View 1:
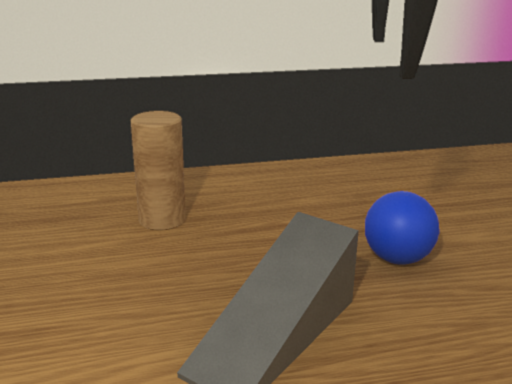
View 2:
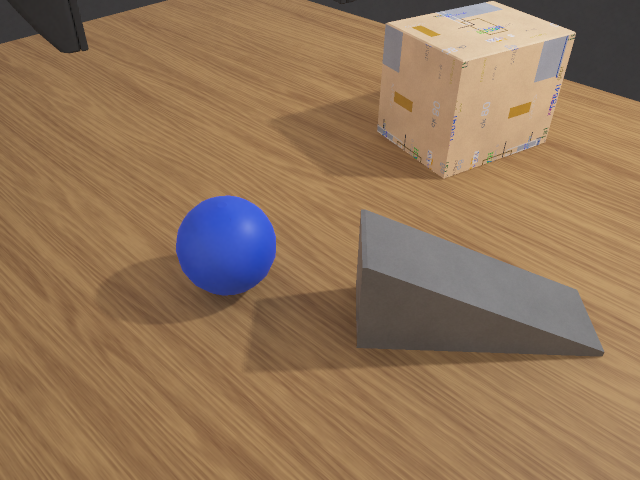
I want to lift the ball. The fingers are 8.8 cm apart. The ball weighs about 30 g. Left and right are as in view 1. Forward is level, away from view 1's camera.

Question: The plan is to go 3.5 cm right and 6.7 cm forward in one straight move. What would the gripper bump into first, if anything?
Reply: Nothing
